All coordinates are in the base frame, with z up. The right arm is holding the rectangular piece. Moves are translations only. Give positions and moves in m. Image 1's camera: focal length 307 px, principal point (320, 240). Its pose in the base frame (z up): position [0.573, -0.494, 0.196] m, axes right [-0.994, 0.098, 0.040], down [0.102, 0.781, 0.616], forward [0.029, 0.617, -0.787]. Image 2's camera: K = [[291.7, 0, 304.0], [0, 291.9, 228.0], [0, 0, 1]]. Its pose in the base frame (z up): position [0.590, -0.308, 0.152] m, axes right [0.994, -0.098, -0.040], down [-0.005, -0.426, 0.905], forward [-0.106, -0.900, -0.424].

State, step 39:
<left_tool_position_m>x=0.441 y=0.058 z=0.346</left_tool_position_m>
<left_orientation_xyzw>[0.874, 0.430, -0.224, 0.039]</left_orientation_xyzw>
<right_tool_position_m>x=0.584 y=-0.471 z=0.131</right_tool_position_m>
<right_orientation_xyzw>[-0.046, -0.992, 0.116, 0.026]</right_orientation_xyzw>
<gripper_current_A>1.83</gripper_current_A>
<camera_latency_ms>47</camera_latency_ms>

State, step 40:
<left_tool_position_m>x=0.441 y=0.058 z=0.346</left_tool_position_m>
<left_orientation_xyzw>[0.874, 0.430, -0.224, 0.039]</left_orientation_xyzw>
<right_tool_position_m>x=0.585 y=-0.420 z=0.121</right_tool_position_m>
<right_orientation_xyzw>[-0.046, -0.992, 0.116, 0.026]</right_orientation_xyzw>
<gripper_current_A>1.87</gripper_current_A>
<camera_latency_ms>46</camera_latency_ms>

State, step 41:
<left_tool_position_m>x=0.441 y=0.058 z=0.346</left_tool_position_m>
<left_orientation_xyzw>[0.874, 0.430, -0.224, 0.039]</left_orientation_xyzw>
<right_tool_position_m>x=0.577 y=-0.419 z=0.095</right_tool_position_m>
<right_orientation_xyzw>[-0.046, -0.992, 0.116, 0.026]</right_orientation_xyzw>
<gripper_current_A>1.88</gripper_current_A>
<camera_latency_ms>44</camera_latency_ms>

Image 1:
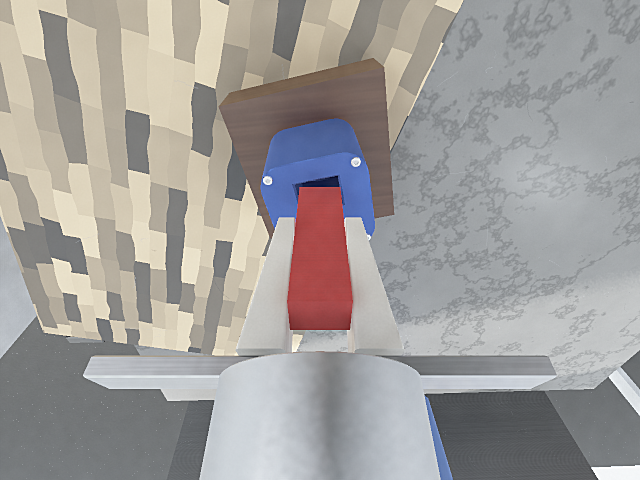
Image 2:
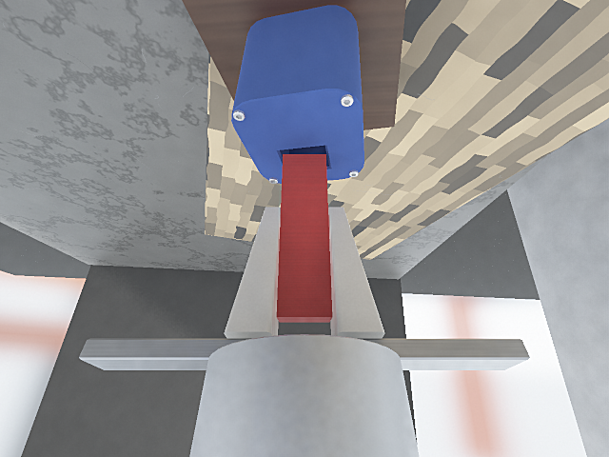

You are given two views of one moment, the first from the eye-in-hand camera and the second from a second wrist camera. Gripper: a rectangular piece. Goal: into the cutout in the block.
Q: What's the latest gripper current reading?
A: 1.88 A
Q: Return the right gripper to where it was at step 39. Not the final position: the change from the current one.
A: x=0.007 y=-0.052 z=0.036
